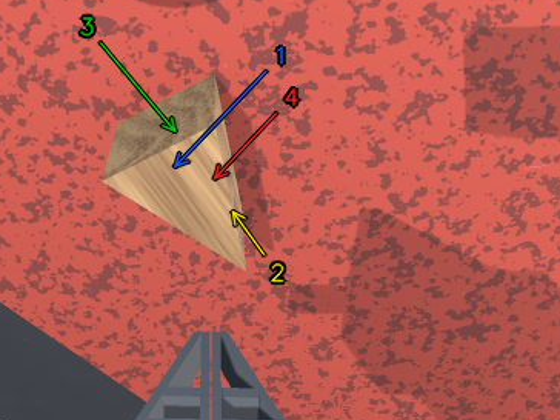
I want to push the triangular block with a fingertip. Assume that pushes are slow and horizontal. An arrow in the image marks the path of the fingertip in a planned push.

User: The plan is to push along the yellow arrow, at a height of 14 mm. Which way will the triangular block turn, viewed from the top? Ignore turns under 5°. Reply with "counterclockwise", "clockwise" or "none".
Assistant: none
